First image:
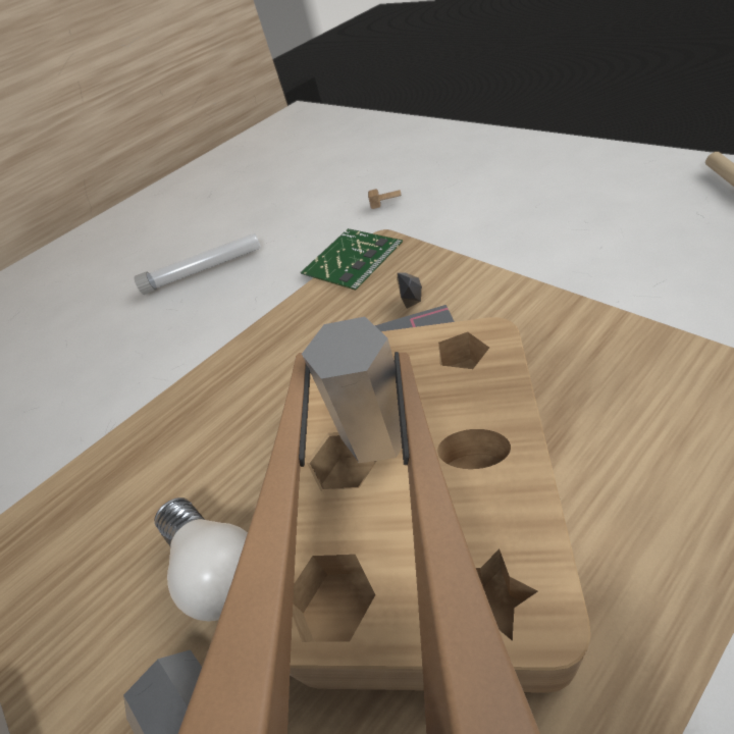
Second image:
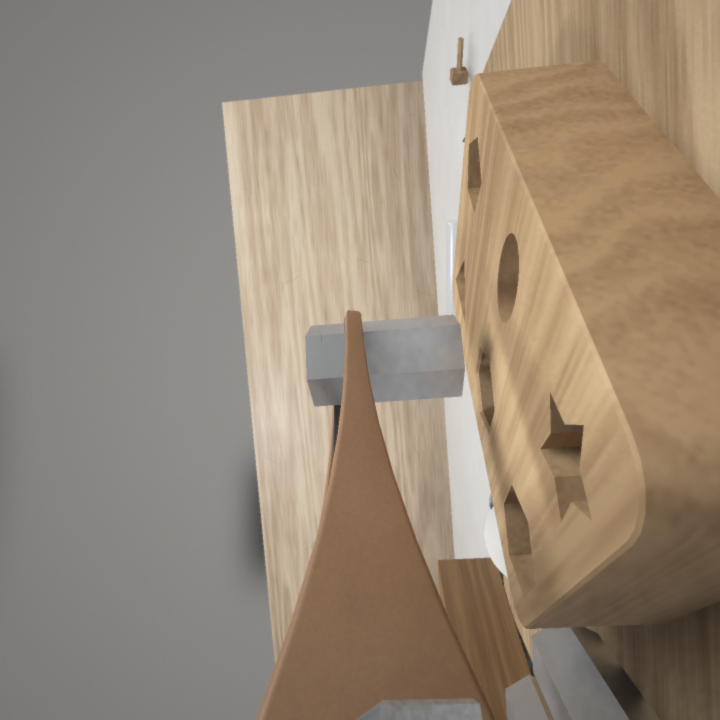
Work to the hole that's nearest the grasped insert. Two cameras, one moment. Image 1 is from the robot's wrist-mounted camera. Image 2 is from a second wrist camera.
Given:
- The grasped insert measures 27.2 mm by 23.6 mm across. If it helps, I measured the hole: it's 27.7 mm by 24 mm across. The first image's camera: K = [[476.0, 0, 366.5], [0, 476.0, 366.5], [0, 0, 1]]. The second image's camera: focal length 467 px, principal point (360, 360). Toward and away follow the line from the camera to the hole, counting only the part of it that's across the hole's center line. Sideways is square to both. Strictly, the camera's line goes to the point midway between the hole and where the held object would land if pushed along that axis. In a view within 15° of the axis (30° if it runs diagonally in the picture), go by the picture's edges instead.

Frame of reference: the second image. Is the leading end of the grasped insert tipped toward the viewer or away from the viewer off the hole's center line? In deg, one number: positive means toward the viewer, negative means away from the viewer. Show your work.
If it were straight, the grasped insert would be seen about 82° from end-on
It's seen about 82° from end-on
Its rear end leans 82 - 82 = 0°
So: 0
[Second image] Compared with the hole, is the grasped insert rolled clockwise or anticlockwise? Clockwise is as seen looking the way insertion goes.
Anticlockwise
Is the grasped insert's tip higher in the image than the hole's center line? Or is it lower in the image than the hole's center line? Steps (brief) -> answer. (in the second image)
Leading end at (457, 354), hole at (484, 389)
Gap along the axis ≈ 9.6 mm
Pushed straight in, it lands at (487, 352)
Its miss has a component of 36.6 px toward the top of the picture
Scale that way ≈ 3.01 px/mm
Offset = 36.6 / 3.01 = 12.2 mm
So: Higher
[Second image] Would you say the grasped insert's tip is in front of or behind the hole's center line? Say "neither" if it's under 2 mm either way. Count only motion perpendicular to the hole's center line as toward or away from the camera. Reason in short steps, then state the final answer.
The second image: leading end at (457, 354), hole at (484, 389)
The first image: leading end at (376, 433), hole at (342, 459)
Let g be the gap along the axis, d the offset away from the second image's camera, and s the offset downward in the second image
s ≈ -12.2 mm
In the second image it looks 7.3 mm out along the axis: 0.98 g + 0.19 d + 0.01 s = 7.3
In the first image it looks 2.7 mm out along the axis: 0.58 g + 0.72 d - 0.38 s = 2.7
Solving: g = 9.6 mm, d = -10.4 mm
So: In front
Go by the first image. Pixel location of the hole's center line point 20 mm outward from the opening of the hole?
(328, 430)
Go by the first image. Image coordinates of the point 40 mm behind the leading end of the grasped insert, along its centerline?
(350, 362)
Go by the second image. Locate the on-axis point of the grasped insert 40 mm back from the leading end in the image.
(334, 363)
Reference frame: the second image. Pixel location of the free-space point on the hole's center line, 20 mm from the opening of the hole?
(425, 393)
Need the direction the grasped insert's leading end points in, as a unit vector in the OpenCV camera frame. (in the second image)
[1.00, -0.07, -0.06]
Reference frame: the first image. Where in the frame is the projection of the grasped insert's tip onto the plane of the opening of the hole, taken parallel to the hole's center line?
(381, 447)
